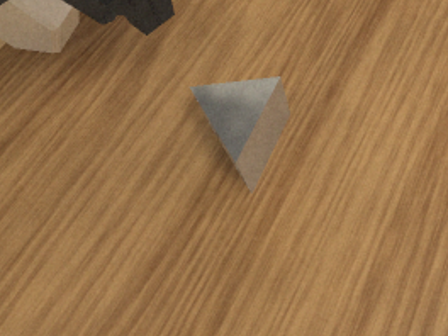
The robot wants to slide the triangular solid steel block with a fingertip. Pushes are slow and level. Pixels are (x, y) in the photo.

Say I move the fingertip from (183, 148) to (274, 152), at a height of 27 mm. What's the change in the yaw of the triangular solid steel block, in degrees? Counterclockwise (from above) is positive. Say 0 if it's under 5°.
47
